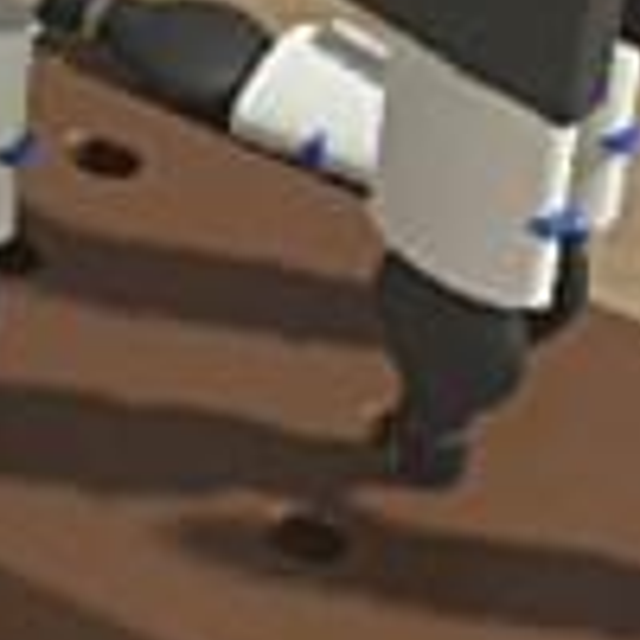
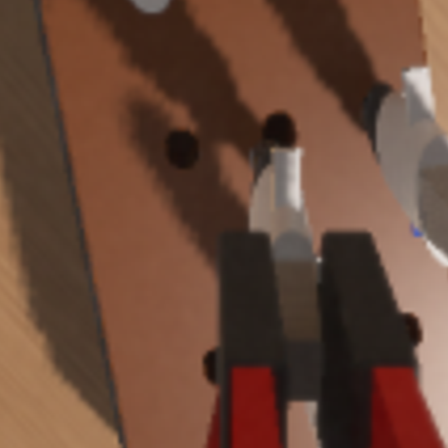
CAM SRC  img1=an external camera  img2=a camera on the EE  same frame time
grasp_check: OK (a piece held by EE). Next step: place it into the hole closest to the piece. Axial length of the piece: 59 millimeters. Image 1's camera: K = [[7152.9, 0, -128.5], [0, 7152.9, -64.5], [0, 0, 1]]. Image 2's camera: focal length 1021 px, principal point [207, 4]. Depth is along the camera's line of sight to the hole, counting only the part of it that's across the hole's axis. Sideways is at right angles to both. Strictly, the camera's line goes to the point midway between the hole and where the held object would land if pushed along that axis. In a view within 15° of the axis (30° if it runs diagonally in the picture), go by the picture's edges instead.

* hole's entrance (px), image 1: [402, 431]
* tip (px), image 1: [428, 465]
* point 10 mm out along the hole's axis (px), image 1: [416, 336]
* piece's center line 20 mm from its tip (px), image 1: [453, 285]
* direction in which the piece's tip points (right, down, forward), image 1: [-0.05, 0.75, 0.66]
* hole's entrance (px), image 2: [279, 132]
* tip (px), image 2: [266, 158]
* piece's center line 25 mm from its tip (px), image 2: [277, 225]
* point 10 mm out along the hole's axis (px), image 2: [289, 152]
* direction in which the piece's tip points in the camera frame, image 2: [0.00, -0.21, 0.98]
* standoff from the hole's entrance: 0.3 mm
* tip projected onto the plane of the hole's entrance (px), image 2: [266, 157]
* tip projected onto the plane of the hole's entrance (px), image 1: [427, 468]

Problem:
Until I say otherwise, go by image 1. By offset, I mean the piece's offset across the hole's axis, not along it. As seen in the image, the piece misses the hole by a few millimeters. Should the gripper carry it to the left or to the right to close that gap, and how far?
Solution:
To the left, 2.4 mm

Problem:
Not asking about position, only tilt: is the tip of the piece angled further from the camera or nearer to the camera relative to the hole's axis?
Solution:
further

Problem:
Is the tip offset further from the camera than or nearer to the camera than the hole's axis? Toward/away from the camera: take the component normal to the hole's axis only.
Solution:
nearer

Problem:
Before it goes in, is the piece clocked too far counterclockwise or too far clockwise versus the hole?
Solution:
clockwise

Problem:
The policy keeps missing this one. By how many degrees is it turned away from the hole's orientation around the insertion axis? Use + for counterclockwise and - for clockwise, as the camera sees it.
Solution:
-9°

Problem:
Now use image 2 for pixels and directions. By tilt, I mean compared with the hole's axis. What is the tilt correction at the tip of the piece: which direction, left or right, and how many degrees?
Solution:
Left, 4°

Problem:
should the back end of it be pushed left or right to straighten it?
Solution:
right
